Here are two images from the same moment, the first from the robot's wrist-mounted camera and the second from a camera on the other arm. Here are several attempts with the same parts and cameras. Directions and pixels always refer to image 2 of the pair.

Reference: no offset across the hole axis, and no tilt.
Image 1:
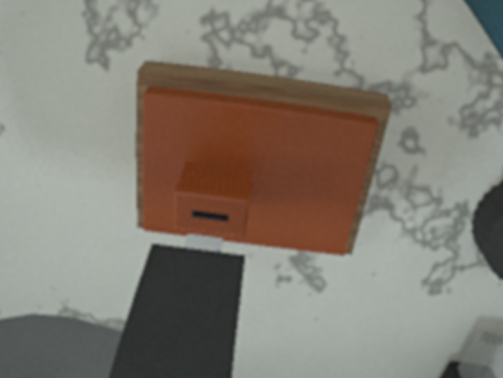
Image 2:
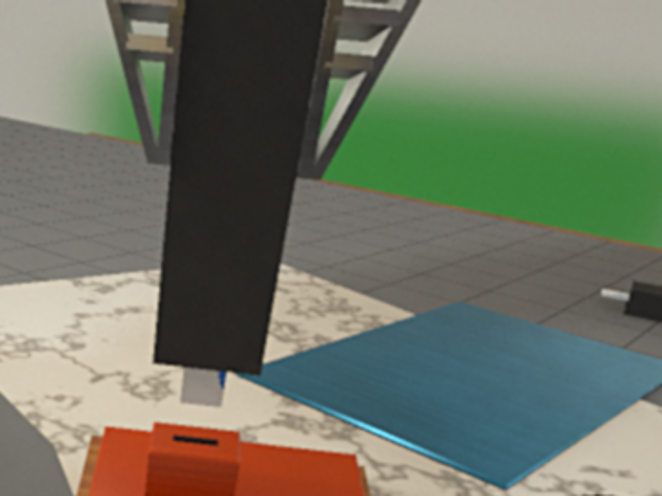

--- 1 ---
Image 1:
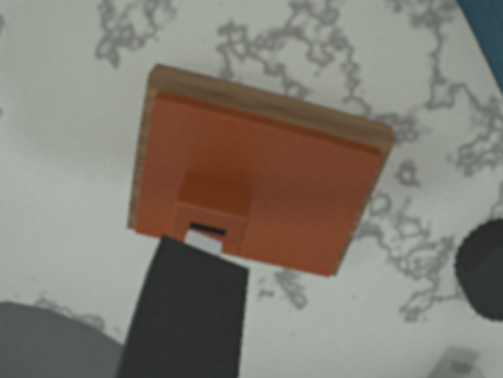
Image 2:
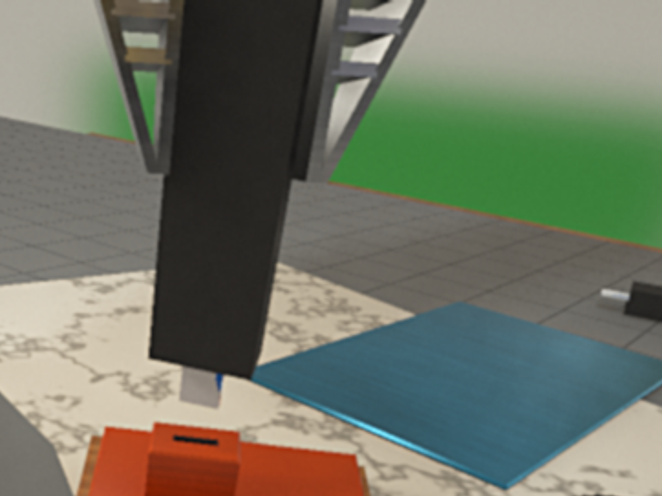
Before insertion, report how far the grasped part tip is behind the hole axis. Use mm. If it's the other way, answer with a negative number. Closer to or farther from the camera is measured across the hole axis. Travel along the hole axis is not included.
2

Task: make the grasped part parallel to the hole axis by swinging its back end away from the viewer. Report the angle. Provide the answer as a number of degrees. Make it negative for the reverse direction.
0.0

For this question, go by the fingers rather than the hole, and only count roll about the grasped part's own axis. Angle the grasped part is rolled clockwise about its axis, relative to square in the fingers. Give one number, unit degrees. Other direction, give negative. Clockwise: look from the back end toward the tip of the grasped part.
18.8

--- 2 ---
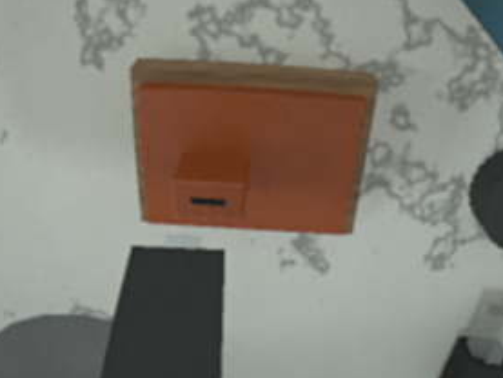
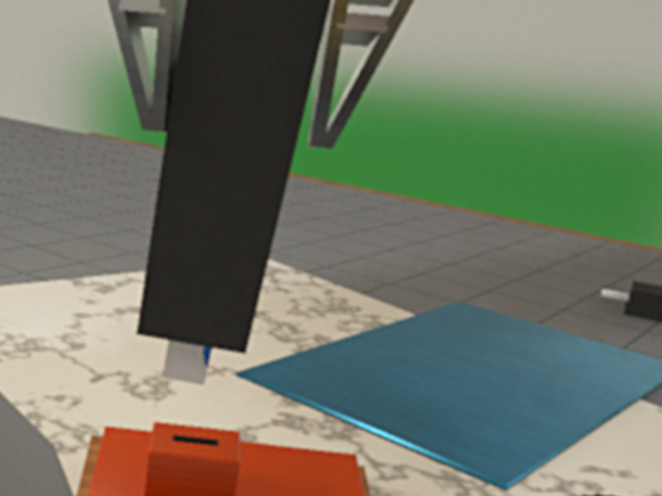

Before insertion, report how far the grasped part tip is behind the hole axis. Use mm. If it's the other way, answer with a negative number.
0

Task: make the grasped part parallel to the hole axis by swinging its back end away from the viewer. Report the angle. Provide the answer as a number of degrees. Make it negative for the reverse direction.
0.0

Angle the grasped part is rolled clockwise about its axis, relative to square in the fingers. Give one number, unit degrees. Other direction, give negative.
-2.6

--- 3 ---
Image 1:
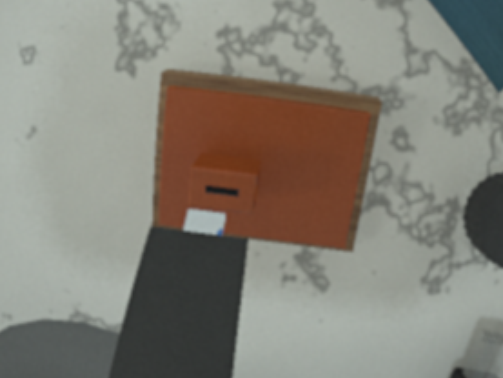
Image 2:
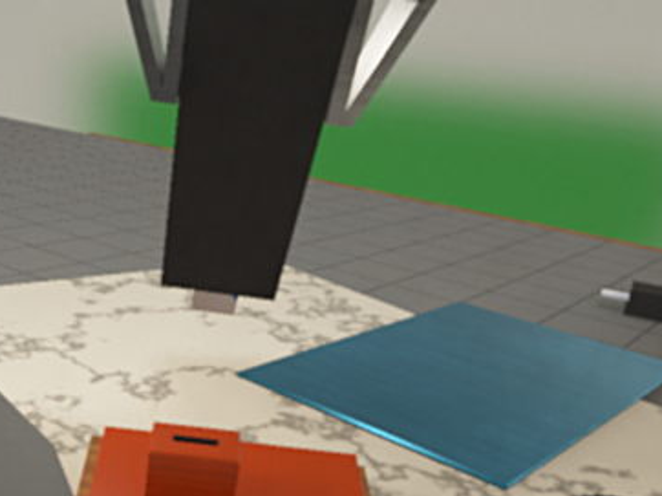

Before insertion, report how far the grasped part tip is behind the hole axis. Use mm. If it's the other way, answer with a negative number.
4

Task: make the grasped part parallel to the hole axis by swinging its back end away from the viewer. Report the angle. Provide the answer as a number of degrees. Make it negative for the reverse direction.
22.6

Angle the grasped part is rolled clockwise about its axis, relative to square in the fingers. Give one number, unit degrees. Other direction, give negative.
-0.2
